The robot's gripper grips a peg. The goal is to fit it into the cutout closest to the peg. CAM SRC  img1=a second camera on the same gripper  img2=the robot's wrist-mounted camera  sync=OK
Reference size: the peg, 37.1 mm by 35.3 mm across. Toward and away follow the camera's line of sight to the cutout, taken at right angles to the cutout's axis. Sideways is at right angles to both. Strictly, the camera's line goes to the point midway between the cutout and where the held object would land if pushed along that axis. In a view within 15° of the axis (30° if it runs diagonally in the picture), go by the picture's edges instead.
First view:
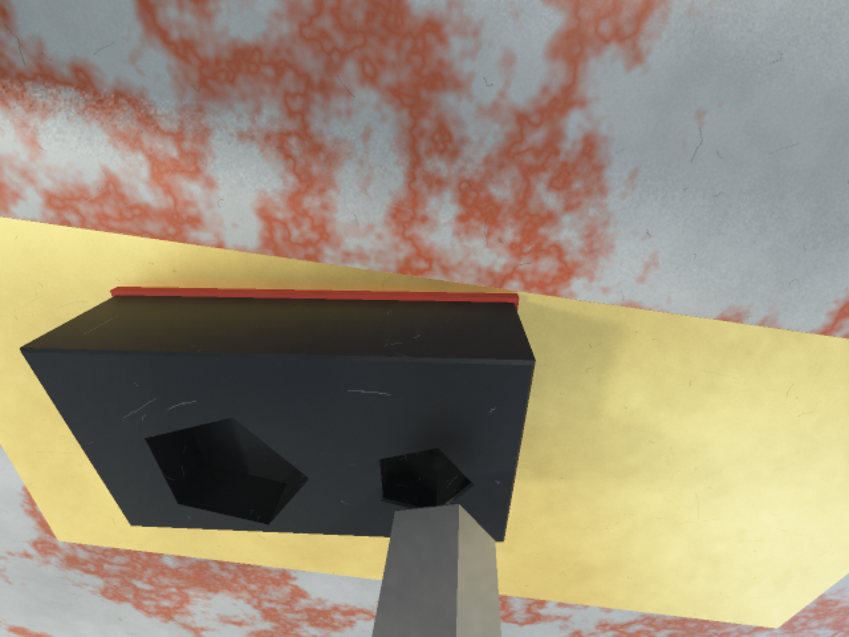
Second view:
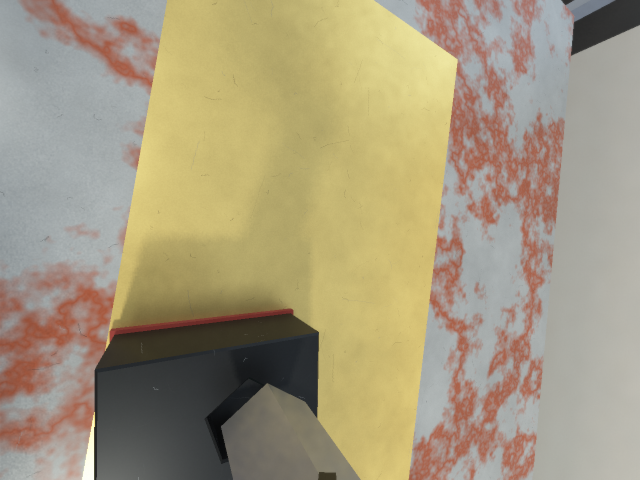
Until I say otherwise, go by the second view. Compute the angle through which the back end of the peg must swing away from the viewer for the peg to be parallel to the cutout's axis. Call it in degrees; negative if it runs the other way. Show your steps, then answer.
If it were straight, the peg would be seen about 38° from end-on
It's seen about 41° from end-on
Its back end leans 41 - 38 = 3° away from the viewer, so its tip points toward the viewer
=> -3
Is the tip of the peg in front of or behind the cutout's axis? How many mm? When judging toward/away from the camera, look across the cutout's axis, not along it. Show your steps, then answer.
The second view: tip at [264, 424], cutout at [248, 419]
The first view: tip at [440, 532], cutout at [421, 483]
Let g be the gap along the axis, d the offset away from the second view's camera, and s the offset to the right in the second view
s ≈ 5.4 mm
In the second view it looks 5.3 mm out along the axis: 0.58 g + 0.81 d - 0.02 s = 5.3
In the first view it looks 7.9 mm across the axis (right is positive): -0.91 d + 0.42 s = 7.9
Solving: g = 18.0 mm, d = -6.2 mm
=> 6.2 mm in front
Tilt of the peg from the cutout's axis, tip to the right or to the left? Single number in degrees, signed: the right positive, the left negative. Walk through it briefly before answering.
Tip at [264, 424]
20 mm back along its center line: [280, 460]
If it were straight, that would be at [280, 457]
The difference has a component of 1.3 px to the left
At about 3.04 px/mm, that's 1.3 / 3.04 = 0.4 mm
Its back end leans asin(0.4 / 20) = 1° that way, so its tip points to the right
=> 1
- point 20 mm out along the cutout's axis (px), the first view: [418, 532]
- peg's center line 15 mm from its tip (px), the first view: [437, 577]
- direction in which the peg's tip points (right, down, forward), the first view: [0.10, -0.48, 0.87]
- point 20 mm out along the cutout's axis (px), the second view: [259, 447]
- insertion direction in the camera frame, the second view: [-0.47, -0.02, 0.88]
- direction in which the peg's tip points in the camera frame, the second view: [-0.47, -0.08, 0.88]
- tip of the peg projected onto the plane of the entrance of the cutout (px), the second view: [254, 402]
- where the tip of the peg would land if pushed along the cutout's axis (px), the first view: [440, 488]
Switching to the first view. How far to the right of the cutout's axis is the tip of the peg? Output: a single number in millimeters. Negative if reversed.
7.8
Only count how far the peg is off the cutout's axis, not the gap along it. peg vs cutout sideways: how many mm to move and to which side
7.8 mm, left
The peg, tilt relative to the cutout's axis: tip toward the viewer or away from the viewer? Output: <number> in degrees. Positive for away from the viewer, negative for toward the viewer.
0
